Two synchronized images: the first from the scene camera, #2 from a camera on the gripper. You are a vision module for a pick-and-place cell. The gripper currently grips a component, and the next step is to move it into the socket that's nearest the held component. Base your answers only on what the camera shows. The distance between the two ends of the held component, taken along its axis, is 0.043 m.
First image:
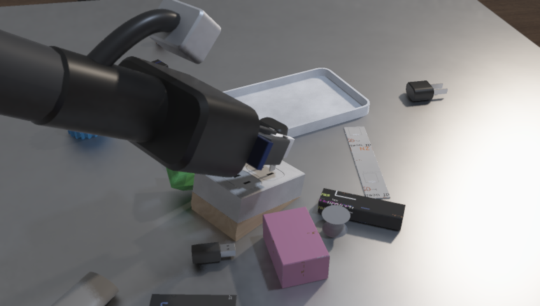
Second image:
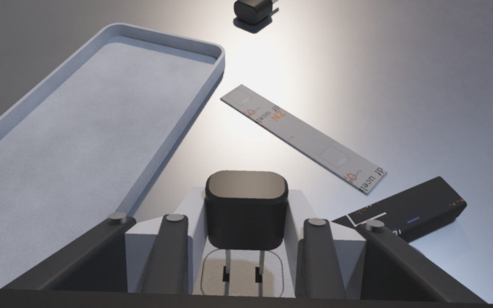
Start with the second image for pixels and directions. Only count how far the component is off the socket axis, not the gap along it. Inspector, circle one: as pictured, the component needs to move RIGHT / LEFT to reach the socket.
Left

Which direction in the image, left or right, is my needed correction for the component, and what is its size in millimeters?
Left, 0.8 mm

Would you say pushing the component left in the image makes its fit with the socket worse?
No

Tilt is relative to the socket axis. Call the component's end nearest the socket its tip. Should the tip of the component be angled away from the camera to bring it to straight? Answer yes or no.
no

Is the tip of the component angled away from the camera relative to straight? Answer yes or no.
yes
